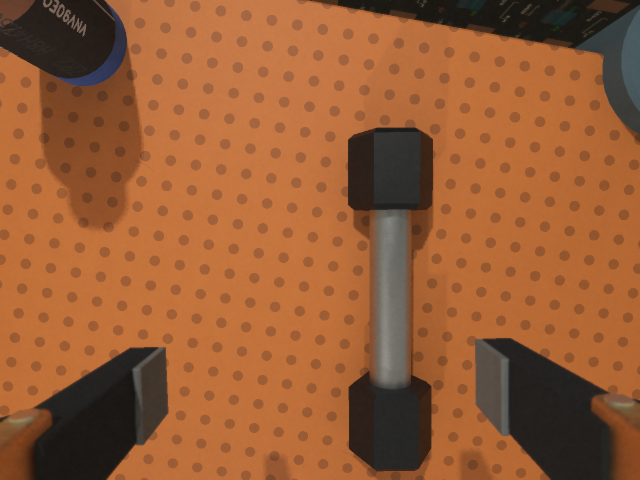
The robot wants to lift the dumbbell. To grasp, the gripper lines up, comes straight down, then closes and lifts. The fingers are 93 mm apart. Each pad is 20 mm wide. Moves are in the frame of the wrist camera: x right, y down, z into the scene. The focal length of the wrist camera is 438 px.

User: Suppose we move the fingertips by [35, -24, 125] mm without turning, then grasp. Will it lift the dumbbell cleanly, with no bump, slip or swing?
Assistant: Yes.
